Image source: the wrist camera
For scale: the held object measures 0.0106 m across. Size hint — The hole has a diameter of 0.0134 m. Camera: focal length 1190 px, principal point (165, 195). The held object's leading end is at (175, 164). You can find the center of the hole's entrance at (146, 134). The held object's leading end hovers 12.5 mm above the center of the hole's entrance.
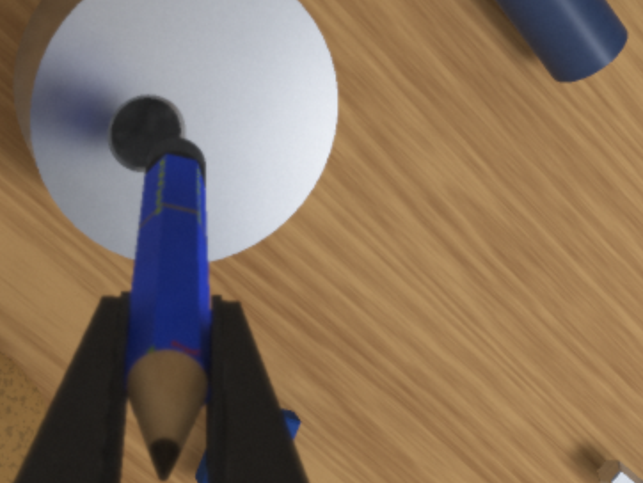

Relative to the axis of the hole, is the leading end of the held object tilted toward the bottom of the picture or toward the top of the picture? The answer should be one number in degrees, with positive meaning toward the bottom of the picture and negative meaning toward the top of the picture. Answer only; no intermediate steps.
-2
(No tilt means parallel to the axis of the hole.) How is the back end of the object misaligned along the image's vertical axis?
Tilted down
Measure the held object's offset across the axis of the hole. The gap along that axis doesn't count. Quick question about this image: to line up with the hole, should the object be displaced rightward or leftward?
It should be displaced leftward.
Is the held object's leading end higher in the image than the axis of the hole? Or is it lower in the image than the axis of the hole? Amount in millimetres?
lower, 2.7 mm
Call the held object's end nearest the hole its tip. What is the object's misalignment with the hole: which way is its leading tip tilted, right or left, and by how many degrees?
Right, 14 degrees
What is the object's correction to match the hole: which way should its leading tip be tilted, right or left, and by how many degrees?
Left, 14 degrees
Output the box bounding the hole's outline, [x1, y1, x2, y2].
[111, 99, 181, 168]
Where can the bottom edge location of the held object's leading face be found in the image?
(175, 187)
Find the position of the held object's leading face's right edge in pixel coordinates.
(200, 164)
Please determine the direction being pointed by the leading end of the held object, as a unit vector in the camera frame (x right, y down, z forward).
[0.02, -0.33, 0.94]
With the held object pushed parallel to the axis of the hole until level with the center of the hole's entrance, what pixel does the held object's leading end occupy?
(160, 147)
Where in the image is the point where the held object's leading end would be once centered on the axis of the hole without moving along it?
(161, 150)
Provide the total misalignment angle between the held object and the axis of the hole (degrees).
14°
